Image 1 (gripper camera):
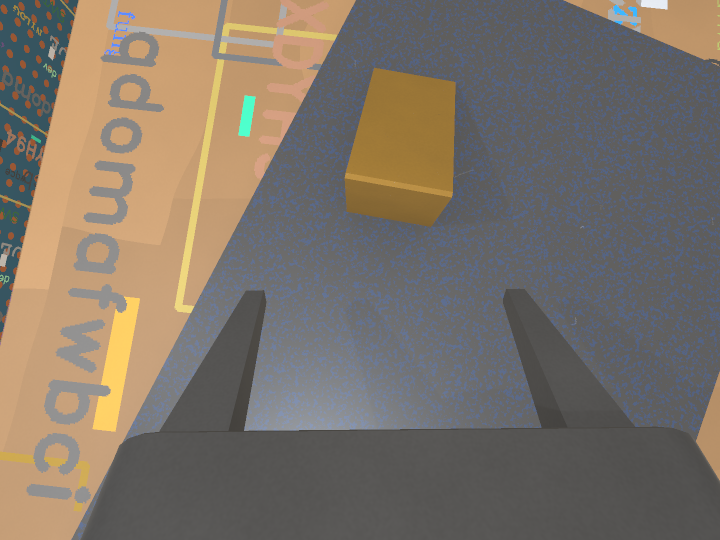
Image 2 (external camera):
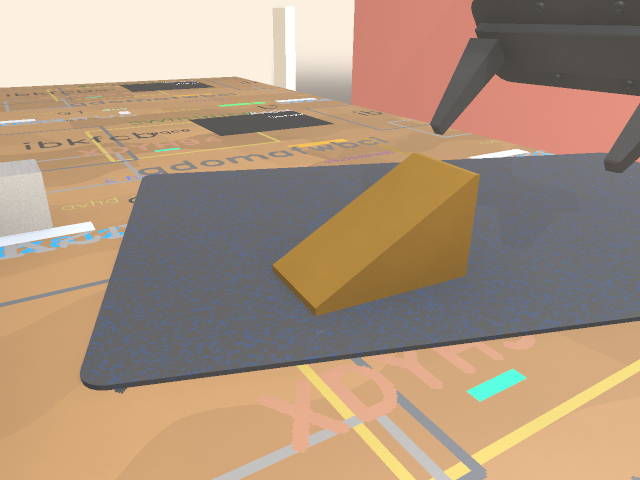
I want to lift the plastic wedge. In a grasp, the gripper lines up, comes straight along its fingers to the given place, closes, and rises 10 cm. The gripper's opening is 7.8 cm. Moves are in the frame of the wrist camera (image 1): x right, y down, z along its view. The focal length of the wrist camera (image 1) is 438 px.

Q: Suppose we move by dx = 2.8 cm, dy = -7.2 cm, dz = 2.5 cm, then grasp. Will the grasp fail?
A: Yes.
